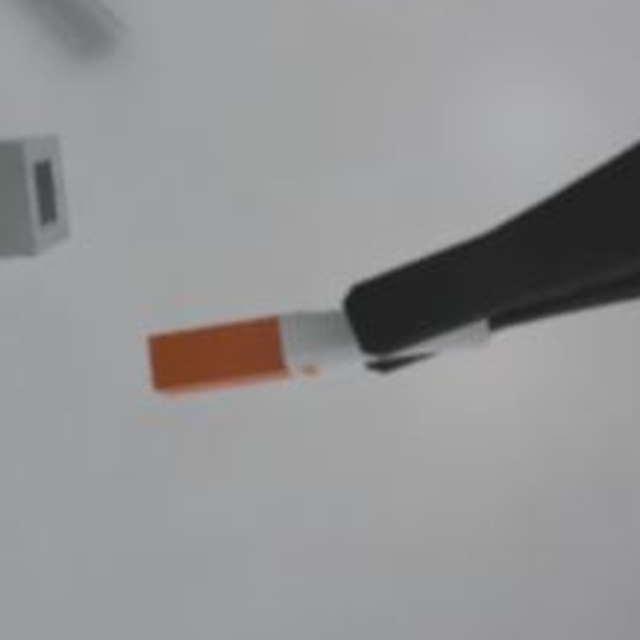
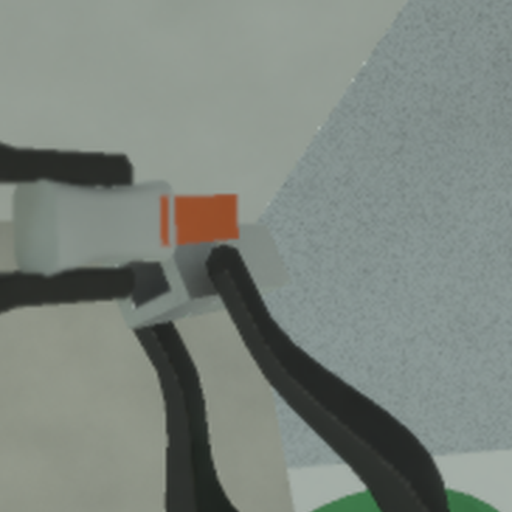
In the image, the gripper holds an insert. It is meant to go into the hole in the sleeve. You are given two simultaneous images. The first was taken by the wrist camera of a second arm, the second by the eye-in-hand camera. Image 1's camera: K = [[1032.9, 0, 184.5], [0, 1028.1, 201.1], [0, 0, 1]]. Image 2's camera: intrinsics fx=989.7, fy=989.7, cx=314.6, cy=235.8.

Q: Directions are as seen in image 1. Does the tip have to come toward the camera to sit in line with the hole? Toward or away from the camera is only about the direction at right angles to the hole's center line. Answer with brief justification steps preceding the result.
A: Image 1: tip at [156, 366], hole at [47, 192]
Image 2: tip at [220, 216], hole at [144, 278]
Let g be the gap along the axis, d the offset away from image 1's camera, and s the offset downward in image 1
s ≈ 22.8 mm
In image 1 it looks 11.8 mm out along the axis: 0.95 g + 0.32 d - 0.03 s = 11.8
In image 2 it looks -8.2 mm across the axis (down is positive): -0.99 d - 0.11 s = -8.2
Solving: g = 11.2 mm, d = 5.7 mm
Answer: Yes
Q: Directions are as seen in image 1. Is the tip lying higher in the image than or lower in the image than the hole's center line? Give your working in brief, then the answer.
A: Tip at [156, 366], hole at [47, 192]
Gap along the axis ≈ 11.3 mm
Pushed straight in, it lands at [71, 370]
Its miss has a component of 179.5 px down in the image
Scale that way ≈ 7.86 px/mm
Offset = 179.5 / 7.86 = 22.8 mm
Answer: Lower
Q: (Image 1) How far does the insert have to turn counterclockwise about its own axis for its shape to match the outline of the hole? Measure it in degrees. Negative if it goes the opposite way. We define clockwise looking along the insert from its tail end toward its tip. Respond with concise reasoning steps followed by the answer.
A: Across its tip, its midline runs from [153, 340] to [159, 394]
Matched to the hole, that would run from [151, 340] to [162, 392]
So it's rolled about 24° clockwise
Answer: 24
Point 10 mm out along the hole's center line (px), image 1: [125, 186]
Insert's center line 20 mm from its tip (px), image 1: [312, 342]
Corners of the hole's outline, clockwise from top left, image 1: [33, 164], [54, 158], [61, 218], [41, 228]
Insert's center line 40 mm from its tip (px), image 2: [38, 227]
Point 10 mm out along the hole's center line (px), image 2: [111, 282]
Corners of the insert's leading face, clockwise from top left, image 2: [201, 195], [238, 194], [239, 238], [202, 238]
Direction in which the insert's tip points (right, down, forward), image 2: [0.47, -0.05, 0.88]
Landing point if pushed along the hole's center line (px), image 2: [251, 216]
